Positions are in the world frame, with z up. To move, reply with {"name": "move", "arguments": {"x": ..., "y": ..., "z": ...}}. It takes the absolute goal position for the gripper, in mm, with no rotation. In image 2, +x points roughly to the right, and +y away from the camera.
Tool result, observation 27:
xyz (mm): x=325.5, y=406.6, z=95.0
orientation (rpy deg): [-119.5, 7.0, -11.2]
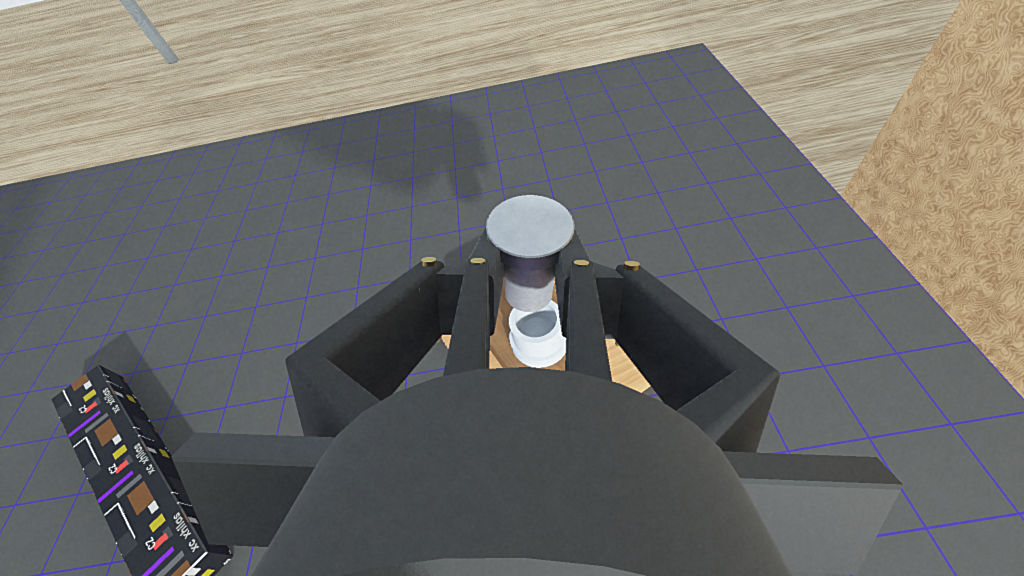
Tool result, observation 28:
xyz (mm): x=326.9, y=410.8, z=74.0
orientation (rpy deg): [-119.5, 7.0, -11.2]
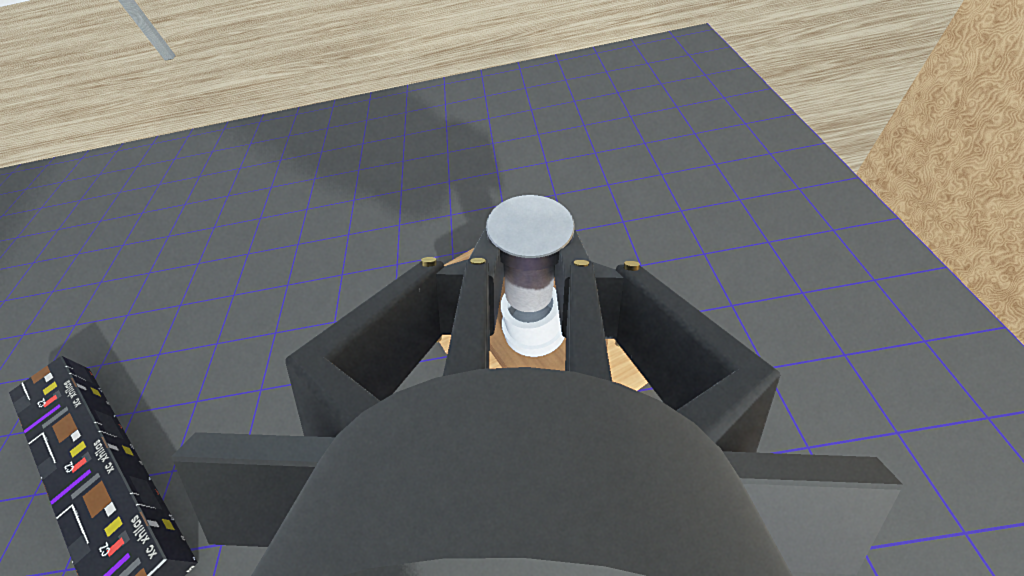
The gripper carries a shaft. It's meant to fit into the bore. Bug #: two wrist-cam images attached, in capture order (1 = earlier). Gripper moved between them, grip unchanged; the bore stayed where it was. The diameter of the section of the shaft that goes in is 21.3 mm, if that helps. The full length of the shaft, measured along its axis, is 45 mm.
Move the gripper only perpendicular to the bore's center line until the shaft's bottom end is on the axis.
{"name": "move", "arguments": {"x": 326.9, "y": 410.8, "z": 74.0}}
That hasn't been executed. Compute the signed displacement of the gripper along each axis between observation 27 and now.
x=1.4, y=4.2, z=-21.0
